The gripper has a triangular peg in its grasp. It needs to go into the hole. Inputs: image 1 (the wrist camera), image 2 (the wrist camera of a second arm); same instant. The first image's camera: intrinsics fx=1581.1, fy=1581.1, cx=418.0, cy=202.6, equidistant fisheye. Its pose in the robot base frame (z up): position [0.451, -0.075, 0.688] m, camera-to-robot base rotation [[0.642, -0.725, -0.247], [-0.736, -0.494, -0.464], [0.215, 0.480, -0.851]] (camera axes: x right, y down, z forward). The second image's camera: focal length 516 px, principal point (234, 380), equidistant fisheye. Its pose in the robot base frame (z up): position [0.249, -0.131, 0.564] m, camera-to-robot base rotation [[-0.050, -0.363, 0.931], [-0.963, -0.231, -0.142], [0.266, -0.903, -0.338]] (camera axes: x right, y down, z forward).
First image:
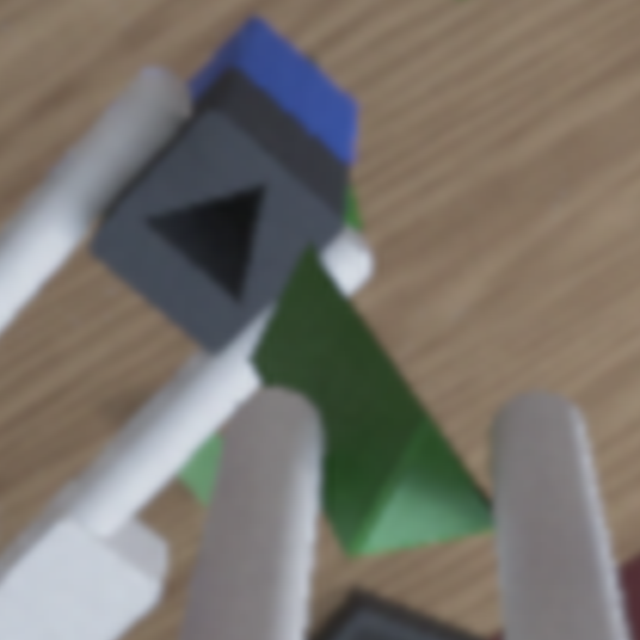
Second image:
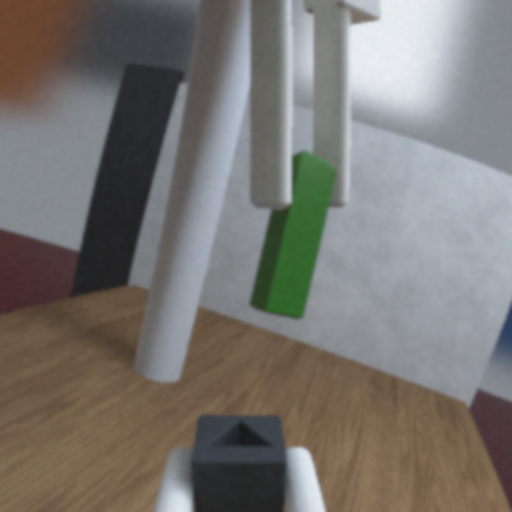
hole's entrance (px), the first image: (214, 237)
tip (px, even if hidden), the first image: (310, 311)
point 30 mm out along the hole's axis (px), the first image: (184, 327)
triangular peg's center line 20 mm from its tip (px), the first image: (356, 385)
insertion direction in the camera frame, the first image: [0.00, -0.34, 0.94]
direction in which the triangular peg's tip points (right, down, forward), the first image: [-0.30, -0.33, 0.89]
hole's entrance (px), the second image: (239, 436)
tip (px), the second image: (272, 313)
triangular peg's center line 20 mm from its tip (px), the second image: (288, 244)
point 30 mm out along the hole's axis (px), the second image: (239, 332)
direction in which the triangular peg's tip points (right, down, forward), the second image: [-0.22, 0.96, 0.17]
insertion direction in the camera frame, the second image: [0.00, 0.93, 0.38]
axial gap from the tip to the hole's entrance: 31.9 mm
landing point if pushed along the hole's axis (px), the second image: (269, 416)
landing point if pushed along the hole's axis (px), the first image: (325, 216)
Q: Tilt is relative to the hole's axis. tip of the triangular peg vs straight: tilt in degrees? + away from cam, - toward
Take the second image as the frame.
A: -12°
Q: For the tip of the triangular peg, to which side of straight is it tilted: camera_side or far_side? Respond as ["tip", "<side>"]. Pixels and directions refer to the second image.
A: ["tip", "camera_side"]
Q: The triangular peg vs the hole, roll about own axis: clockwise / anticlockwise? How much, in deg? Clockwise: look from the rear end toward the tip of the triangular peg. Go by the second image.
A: 44° anticlockwise
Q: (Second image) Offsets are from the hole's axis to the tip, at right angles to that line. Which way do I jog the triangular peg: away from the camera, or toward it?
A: toward
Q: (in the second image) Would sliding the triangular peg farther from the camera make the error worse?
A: Yes
